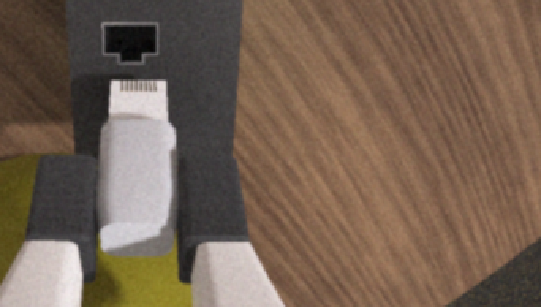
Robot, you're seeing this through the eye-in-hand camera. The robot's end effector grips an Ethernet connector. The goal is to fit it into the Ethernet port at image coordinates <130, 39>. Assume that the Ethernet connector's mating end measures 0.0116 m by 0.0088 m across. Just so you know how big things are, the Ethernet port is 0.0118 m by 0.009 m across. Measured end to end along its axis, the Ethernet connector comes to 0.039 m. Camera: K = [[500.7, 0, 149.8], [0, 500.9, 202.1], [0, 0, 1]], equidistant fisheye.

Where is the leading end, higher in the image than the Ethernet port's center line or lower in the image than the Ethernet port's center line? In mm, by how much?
lower, 10.3 mm
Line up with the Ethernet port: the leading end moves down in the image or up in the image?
up
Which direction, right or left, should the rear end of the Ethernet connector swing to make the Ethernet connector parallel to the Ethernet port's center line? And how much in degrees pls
left, 0.5°
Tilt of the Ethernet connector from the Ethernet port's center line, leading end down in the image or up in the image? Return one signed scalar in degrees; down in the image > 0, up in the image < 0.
-21.0
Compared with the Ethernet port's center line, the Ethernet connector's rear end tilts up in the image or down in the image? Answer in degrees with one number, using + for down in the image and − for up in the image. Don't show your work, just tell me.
21.0
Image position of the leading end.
(138, 91)
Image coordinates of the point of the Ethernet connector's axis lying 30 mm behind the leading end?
(137, 198)
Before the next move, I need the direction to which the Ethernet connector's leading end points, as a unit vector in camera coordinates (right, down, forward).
[-0.01, -0.79, 0.62]
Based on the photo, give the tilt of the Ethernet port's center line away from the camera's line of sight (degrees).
12.3°
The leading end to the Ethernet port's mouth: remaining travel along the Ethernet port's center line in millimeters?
Unclear from nearly end-on: about 0 to 10 mm. A look from the side would settle it.
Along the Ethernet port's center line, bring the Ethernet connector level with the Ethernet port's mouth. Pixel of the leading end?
(139, 81)
